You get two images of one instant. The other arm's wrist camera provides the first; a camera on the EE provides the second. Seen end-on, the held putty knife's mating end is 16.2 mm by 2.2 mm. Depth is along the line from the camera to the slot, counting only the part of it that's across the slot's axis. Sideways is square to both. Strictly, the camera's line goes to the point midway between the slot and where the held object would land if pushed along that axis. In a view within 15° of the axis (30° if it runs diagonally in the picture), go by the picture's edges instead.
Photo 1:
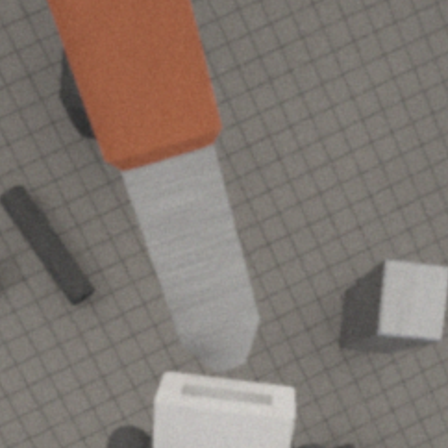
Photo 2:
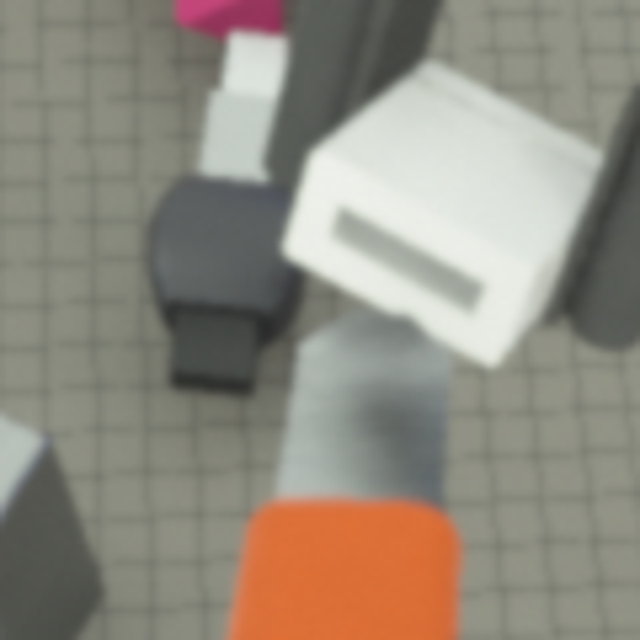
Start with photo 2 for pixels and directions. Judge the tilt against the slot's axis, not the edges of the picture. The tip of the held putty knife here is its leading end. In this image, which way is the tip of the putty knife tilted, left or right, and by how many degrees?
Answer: Left, 19 degrees

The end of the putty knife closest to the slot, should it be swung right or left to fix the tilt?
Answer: It should be swung right.

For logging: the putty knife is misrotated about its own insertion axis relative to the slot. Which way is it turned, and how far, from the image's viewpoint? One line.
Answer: counterclockwise 17 degrees

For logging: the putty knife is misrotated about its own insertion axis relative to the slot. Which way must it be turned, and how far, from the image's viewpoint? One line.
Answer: clockwise 17 degrees

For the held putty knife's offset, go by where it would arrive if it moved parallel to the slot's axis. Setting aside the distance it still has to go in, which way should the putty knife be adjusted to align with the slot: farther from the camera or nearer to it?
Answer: Nearer
